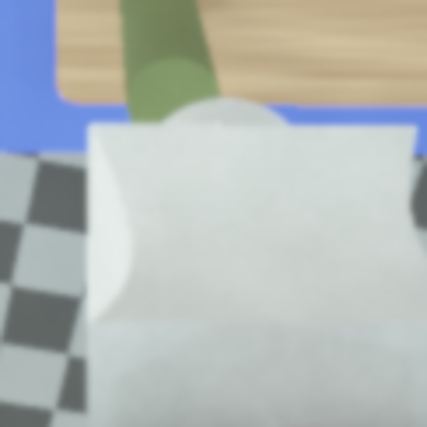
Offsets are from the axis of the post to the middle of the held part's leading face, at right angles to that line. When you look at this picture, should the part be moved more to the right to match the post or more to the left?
left

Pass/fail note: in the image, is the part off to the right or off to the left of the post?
Off to the right
